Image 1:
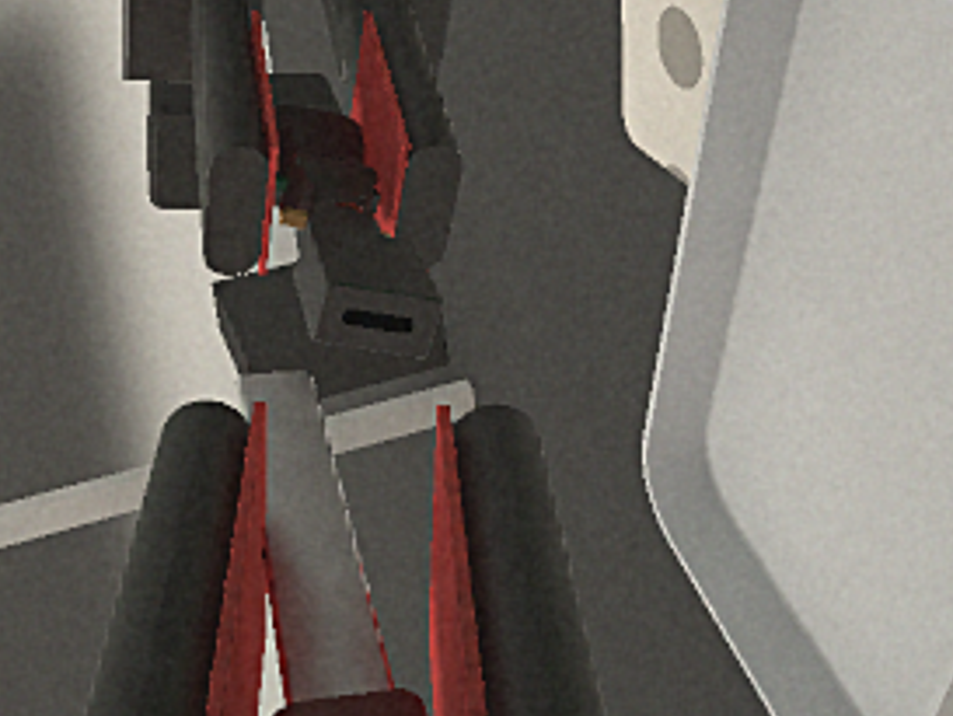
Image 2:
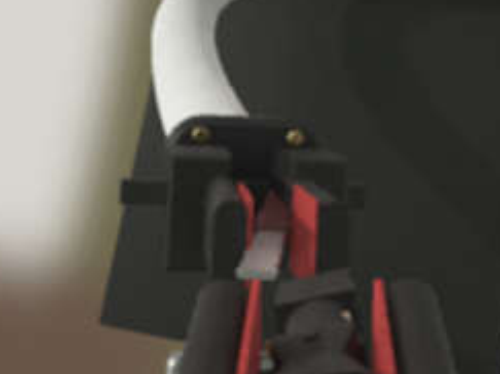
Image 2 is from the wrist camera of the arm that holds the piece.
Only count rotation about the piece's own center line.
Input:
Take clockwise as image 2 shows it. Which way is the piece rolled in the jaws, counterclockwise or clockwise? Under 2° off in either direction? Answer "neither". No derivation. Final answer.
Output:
counterclockwise
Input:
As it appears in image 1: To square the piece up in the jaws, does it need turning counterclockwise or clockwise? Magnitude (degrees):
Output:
counterclockwise, 12°
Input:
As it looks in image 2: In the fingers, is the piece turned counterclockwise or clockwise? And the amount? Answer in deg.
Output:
counterclockwise, 12°
